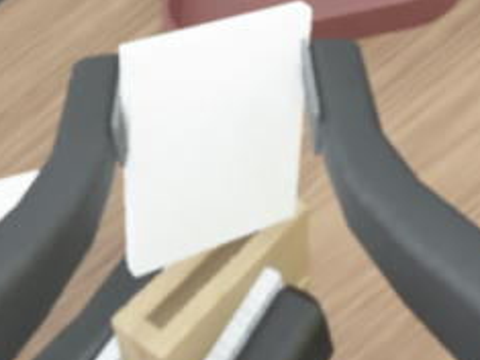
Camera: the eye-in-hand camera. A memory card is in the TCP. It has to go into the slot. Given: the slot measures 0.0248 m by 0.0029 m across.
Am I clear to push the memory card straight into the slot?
Not yet. Tilt the memory card's back end 6° to the left and 5° toward the viewer, pivoting on its leading end. Roll it 20° anticlockwise, as seen from its back end. Then guide it straight in.

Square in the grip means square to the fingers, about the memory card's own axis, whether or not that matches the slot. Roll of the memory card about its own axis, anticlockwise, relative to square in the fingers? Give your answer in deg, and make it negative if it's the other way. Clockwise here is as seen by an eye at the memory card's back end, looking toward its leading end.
+30
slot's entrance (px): (215, 257)
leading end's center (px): (214, 241)
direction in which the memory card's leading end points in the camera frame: [-0.01, 0.89, 0.45]
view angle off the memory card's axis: 48°
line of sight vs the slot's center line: 42°
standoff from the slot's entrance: 0.30 cm
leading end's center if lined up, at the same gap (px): (213, 242)
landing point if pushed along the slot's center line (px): (216, 256)
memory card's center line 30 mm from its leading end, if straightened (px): (193, 55)
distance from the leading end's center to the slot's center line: 0.02 cm
